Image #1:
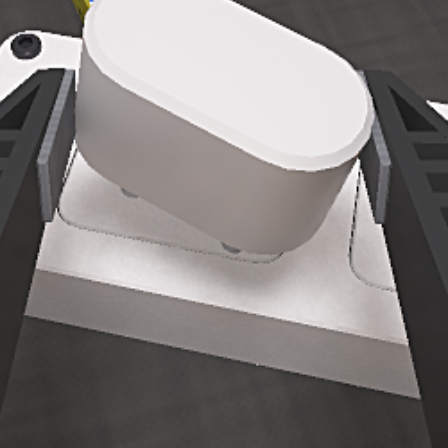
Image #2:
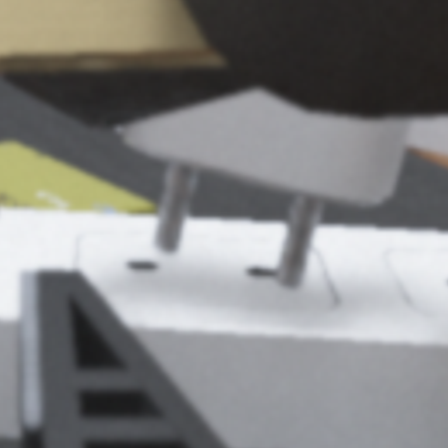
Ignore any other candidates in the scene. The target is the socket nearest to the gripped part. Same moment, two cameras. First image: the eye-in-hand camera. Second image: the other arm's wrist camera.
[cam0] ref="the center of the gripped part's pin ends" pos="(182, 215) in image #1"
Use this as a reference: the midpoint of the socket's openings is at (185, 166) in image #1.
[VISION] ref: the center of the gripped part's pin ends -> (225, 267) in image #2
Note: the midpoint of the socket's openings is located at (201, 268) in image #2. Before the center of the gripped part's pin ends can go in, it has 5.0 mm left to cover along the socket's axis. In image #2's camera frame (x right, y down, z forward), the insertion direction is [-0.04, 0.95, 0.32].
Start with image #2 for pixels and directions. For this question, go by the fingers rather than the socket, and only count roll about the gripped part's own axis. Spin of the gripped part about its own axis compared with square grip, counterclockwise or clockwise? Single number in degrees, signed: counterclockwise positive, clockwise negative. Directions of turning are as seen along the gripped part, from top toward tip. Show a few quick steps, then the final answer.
Across its tip, its midline runs from (151, 246) to (300, 288)
Square in the fingers, that would run from (151, 257) to (297, 276)
So it's rolled about 26° clockwise
Answer: -26
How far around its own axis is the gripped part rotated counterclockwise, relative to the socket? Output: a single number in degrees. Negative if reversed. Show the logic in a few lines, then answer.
Across its tip, its midline runs from (151, 246) to (300, 288)
Matched to the socket, that would run from (149, 252) to (300, 281)
So it's rolled about 15° clockwise
Answer: -15
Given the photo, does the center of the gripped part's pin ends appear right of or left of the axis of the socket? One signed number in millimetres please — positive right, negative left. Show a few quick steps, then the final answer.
Tip at (225, 267), socket at (201, 268)
Gap along the axis ≈ 5.0 mm
Pushed straight in, it lands at (222, 298)
Its miss has a component of 23.2 px right
Scale that way ≈ 6.5 px/mm
Offset = 23.2 / 6.5 = 3.6 mm
Answer: 3.6
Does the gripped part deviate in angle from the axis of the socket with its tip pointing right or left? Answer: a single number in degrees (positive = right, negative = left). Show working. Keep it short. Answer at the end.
Tip at (225, 267)
20 mm back along its center line: (256, 141)
If it were straight, that would be at (236, 138)
The difference has a component of 19.6 px right
At about 6.92 px/mm, that's 19.6 / 6.92 = 2.8 mm
Its top leans asin(2.8 / 20) = 8° that way, so its tip points left
Answer: -8
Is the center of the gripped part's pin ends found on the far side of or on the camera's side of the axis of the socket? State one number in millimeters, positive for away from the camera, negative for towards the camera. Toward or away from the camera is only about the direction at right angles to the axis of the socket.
-12.6
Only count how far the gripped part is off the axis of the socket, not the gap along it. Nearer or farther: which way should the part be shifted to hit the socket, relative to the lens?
Farther
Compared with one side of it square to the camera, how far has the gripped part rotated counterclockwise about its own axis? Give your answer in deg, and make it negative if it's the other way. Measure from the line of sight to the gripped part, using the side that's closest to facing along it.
-6
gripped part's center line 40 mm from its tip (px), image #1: (228, 66)
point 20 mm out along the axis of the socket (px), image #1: (187, 97)
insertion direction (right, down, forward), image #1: [-0.04, 0.66, 0.75]
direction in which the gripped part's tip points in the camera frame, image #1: [-0.18, 0.63, 0.76]
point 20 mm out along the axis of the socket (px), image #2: (212, 147)
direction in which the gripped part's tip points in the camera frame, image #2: [-0.18, 0.93, 0.33]
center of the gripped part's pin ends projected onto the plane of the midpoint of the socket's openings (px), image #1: (182, 230)
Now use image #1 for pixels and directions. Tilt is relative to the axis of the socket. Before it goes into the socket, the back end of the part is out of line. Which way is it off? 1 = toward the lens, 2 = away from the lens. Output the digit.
1
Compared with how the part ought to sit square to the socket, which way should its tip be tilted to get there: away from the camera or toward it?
Toward it
